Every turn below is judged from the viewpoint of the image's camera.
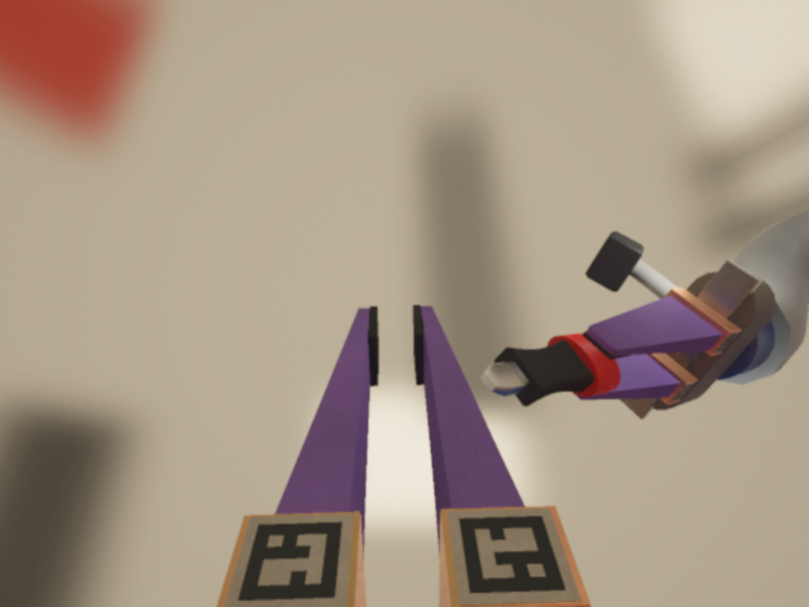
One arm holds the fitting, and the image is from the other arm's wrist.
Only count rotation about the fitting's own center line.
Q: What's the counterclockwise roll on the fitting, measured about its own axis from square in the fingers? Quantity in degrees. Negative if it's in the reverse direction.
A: -10.0
